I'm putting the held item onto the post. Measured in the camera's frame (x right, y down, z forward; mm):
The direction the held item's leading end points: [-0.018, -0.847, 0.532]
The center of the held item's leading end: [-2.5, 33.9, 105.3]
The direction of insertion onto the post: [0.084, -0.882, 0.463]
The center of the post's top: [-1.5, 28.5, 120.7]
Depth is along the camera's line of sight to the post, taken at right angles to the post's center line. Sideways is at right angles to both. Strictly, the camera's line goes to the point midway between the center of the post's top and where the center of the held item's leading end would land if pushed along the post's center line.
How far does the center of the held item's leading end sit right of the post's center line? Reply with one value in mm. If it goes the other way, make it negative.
-0.4
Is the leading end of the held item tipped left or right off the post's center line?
Left
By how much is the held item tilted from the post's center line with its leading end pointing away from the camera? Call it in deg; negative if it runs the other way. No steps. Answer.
5
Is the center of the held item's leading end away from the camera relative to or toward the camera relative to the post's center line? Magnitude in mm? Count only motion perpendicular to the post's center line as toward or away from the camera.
11.1 mm toward
